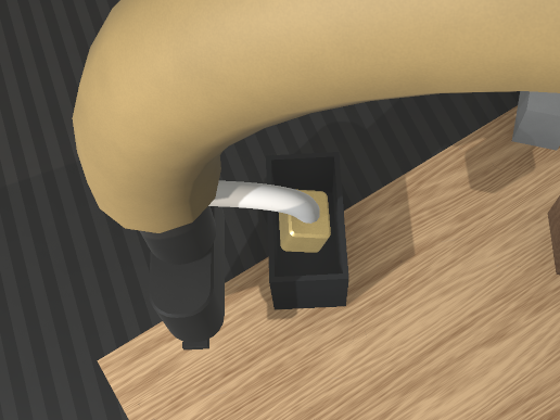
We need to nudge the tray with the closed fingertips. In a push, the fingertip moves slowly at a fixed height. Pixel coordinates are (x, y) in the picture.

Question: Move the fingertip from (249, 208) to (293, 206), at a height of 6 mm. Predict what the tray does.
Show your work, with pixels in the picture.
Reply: In the picture, it goes mostly right.
The center of mass is at (306, 234). Projected to the push's height, it's at (306, 244).
The push's line passes above the center of mass.
Pushing right, above the center of mass, turns it clockwise.
Answer: It slides, and turns clockwise by about 25° (seen from above).
